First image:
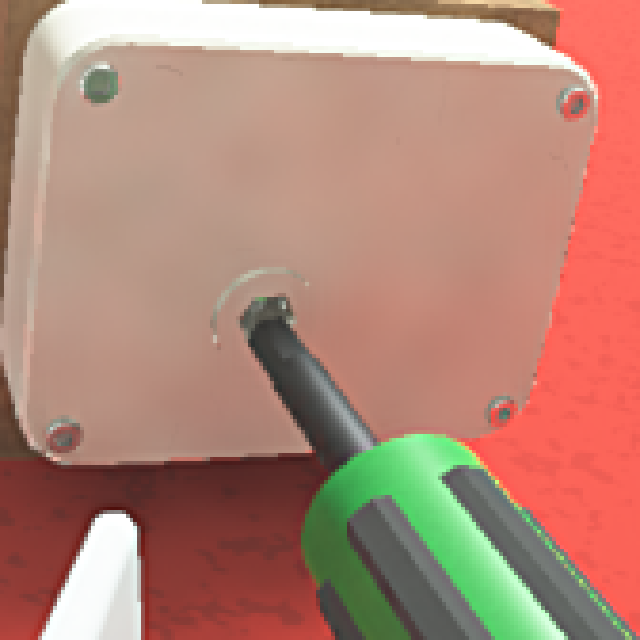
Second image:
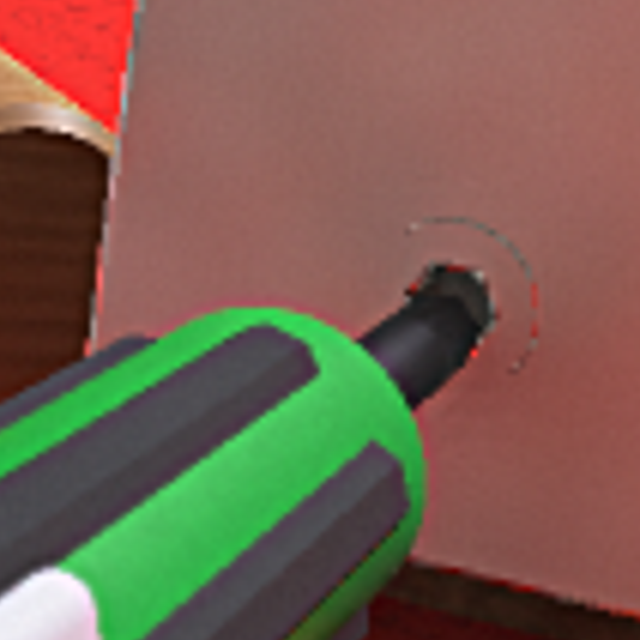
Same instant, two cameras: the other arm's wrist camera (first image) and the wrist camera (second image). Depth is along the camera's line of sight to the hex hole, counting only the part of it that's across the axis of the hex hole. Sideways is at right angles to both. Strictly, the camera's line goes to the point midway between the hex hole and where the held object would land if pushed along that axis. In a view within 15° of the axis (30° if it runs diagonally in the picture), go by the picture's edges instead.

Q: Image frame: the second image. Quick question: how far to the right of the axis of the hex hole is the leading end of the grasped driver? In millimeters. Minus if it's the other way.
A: 0
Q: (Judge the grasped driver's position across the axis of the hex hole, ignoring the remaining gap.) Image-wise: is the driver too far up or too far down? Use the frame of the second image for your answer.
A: Too far down
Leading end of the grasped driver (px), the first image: (270, 336)
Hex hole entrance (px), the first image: (267, 320)
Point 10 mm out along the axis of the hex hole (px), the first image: (294, 360)
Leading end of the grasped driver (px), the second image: (442, 329)
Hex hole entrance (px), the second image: (450, 308)
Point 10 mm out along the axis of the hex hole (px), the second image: (413, 337)
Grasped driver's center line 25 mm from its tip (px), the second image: (339, 411)
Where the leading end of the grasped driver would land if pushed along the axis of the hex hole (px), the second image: (448, 325)
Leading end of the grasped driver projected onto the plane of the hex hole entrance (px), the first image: (265, 330)
